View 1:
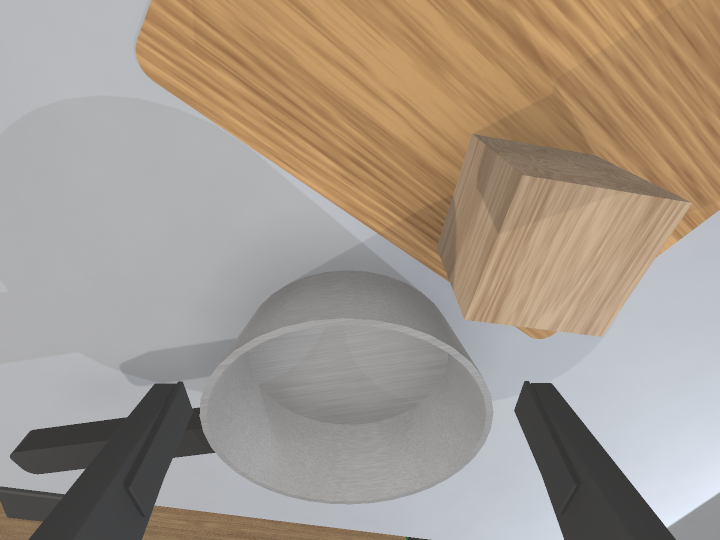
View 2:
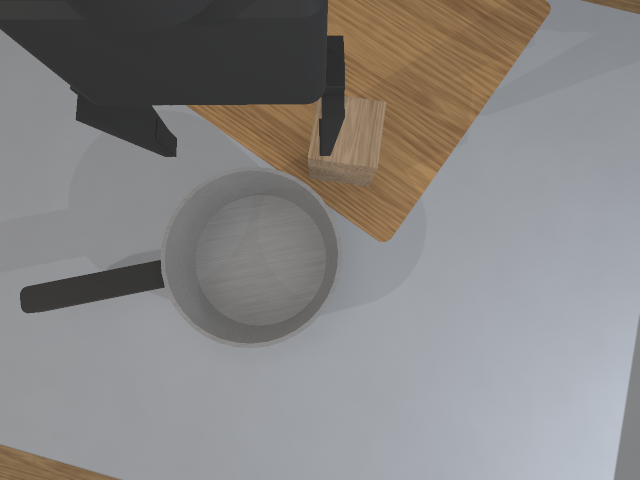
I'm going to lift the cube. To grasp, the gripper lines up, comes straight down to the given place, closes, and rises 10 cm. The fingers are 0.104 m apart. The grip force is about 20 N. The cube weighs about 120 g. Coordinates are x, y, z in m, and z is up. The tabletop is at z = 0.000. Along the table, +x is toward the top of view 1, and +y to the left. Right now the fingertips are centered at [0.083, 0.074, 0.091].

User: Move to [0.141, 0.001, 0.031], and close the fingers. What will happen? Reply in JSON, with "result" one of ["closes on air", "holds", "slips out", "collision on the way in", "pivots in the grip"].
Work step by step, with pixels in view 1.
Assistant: Open fingertips: [412, 158] and [689, 160]
Their height above the table: 0.031 m
Way in: clear.
The fingers overlap it by 0.027 m from their tips.
Width at the pads: 0.058 m
Once gripped, the pads press on it head-on.
Weight: about 120 g
Center of mass: [534, 230], 0.028 m horizontally from the middle of where it's gripped
The pads can hold that.
Answer: {"result": "holds"}

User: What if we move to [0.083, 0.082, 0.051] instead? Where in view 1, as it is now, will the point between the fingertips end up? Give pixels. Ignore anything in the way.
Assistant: [336, 314]

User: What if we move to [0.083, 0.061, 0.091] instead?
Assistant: [397, 395]

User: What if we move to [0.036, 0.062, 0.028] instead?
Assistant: [378, 358]

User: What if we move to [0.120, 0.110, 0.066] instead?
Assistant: [241, 256]

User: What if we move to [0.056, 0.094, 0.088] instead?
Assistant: [300, 441]

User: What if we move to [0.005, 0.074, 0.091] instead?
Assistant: [356, 518]

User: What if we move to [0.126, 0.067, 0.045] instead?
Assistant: [375, 212]
